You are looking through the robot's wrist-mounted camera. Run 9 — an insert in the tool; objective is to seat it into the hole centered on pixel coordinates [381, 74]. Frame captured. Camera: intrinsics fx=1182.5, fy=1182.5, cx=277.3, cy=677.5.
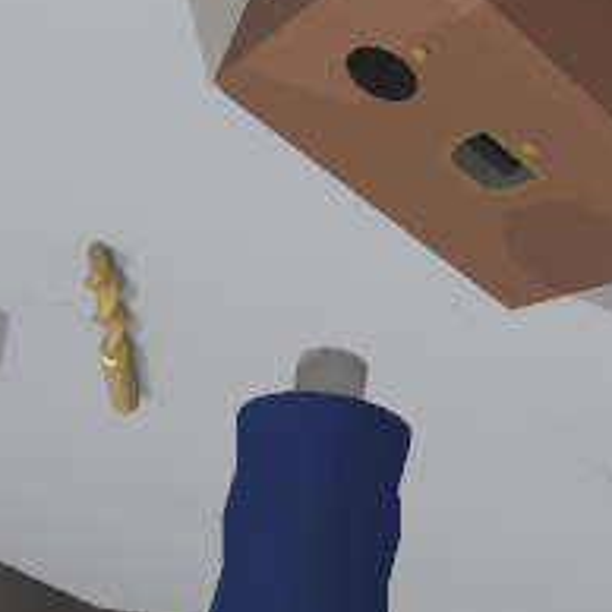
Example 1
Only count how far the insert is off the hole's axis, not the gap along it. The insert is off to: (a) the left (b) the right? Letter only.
b
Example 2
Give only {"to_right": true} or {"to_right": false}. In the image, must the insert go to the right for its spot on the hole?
{"to_right": false}
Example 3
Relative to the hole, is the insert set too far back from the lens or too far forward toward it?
Too far back from the lens, 10 mm.
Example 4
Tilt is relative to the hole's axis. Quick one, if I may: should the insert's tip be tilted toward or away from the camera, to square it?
Toward
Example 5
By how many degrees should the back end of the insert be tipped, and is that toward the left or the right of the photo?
14°, toward the left.
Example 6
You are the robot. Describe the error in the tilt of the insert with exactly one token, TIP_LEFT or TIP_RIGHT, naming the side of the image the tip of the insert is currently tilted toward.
TIP_LEFT
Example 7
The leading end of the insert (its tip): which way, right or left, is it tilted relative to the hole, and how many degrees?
Left, 14°
